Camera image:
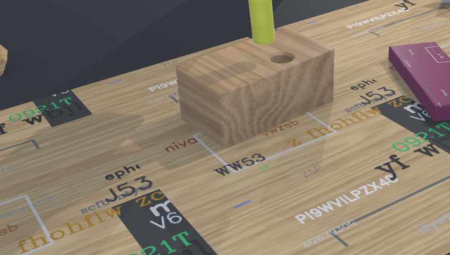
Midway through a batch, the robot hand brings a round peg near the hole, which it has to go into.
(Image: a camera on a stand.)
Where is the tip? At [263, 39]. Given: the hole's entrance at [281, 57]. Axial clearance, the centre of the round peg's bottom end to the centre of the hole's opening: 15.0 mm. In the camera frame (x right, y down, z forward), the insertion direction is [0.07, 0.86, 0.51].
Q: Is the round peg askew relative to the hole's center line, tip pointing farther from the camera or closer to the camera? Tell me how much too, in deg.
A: Farther, 5.9°

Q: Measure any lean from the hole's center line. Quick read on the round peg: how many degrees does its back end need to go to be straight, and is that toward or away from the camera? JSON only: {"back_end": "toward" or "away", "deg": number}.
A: {"back_end": "away", "deg": 5.9}

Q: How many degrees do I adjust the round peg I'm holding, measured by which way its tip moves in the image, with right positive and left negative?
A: -2.8°

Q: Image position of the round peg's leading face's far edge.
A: [263, 33]

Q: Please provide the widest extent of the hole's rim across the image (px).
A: 23 px

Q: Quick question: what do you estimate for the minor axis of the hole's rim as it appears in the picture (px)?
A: 10 px

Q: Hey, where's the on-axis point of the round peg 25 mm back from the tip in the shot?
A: [260, 4]

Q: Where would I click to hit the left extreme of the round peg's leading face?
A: [252, 40]

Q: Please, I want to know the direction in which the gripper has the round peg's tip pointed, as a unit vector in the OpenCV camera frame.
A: [0.12, 0.80, 0.59]

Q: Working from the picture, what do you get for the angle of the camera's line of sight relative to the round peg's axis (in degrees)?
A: 61.0°

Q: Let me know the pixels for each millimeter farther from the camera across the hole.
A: 0.6

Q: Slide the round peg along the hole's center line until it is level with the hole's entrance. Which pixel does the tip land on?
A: [264, 59]
